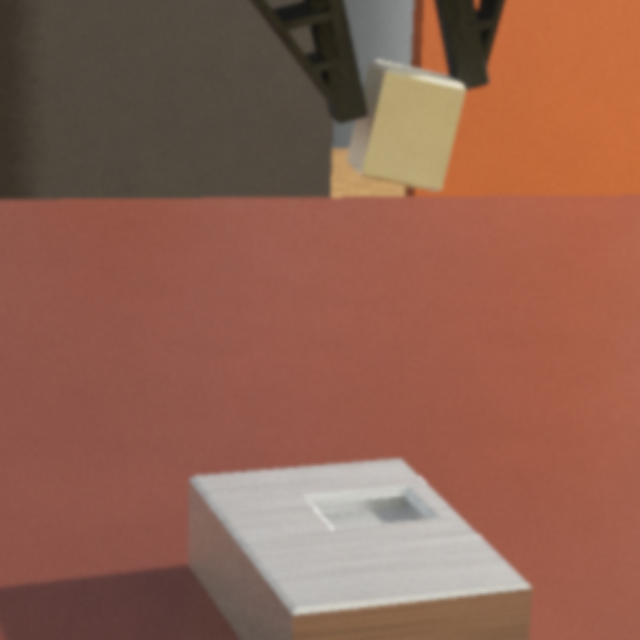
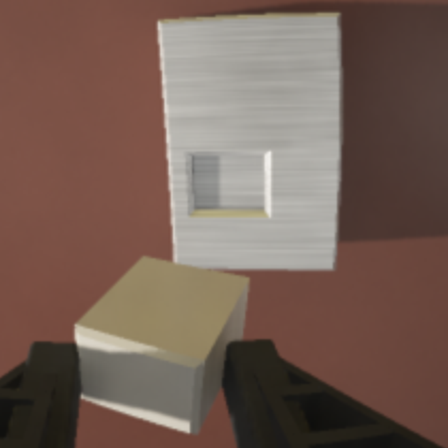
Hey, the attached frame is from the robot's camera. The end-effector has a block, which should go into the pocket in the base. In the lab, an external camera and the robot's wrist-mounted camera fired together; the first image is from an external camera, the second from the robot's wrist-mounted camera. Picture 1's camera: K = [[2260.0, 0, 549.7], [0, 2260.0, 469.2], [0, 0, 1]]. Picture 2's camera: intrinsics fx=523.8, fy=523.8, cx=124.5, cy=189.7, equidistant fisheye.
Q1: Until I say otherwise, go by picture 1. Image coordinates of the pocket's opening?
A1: (371, 506)
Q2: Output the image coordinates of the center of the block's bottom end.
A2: (393, 179)
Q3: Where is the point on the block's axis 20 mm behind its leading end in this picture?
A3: (413, 90)
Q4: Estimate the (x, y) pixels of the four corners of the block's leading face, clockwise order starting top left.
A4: (350, 166), (421, 180), (436, 191), (363, 177)
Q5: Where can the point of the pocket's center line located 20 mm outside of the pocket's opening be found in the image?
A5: (374, 426)
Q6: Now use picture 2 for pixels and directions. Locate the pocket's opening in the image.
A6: (228, 185)
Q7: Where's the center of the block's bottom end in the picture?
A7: (194, 299)
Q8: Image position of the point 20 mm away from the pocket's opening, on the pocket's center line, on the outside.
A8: (223, 207)
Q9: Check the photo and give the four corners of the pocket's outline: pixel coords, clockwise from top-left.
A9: (190, 157), (264, 156), (265, 212), (193, 212)
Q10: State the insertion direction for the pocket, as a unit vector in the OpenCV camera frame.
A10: [0.25, -0.32, 0.91]
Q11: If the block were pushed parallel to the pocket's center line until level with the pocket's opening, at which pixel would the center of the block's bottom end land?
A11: (228, 169)
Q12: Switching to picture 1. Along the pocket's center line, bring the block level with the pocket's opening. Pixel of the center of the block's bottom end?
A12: (378, 514)
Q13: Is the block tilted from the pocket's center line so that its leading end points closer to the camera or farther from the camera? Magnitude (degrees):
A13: Closer, 5°
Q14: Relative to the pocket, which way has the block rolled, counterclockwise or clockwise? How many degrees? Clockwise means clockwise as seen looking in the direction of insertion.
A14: Clockwise, 5°
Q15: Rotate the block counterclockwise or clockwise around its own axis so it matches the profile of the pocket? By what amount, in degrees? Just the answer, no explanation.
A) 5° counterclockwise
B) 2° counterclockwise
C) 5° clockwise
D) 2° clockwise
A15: A
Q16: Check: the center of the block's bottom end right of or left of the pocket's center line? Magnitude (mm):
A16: Right, 1.8 mm
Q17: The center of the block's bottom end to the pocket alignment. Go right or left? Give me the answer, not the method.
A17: Left
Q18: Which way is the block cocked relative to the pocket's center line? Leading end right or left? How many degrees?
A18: Left, 11°
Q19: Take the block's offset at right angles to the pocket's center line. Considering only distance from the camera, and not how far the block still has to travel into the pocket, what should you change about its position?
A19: Move it farther from the camera
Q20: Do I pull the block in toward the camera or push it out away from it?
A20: Push it out away from the camera, 5.0 mm.
